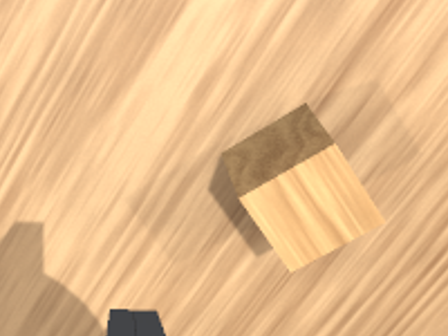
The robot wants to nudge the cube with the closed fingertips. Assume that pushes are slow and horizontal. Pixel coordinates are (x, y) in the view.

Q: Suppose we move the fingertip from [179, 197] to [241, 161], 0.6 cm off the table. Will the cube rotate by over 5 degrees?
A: Yes
